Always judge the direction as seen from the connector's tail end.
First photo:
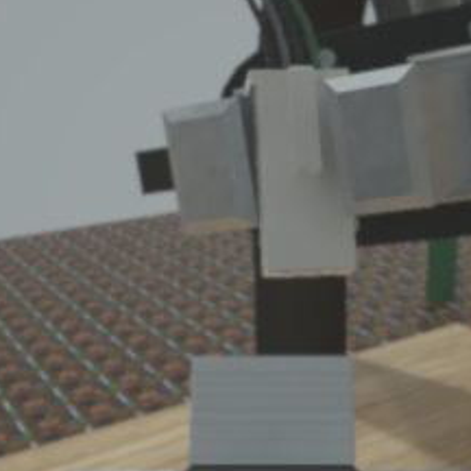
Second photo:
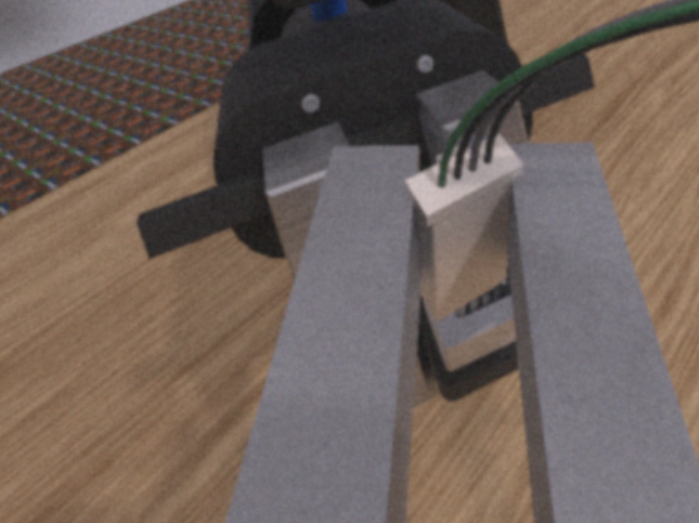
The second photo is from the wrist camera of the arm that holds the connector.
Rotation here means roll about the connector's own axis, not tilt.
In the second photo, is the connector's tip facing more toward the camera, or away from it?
away

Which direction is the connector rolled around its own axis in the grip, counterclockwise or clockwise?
counterclockwise

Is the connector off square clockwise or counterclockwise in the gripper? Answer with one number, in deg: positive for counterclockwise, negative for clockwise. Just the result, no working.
30
